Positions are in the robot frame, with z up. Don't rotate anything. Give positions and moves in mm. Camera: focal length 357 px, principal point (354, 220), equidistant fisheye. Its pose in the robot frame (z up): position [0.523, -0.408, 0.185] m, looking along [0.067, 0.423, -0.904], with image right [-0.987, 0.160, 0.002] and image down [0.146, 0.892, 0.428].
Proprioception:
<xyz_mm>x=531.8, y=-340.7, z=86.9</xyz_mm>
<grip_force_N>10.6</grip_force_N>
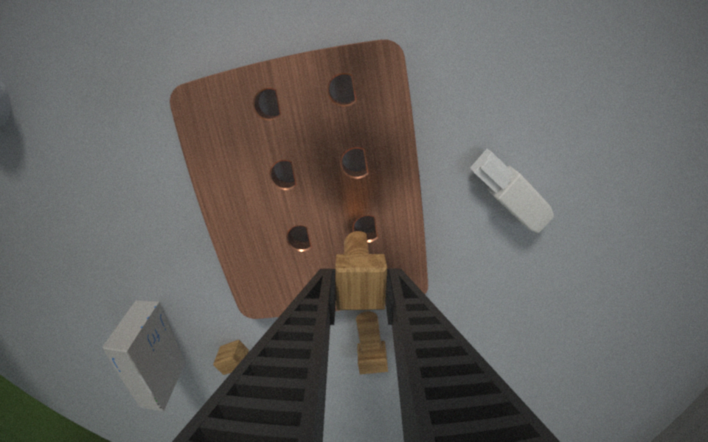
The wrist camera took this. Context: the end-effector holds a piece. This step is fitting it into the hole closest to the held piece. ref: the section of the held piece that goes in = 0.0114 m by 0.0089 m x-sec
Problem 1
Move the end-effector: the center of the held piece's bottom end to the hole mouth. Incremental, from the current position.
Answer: x=-4.5, y=-2.2, z=-8.1
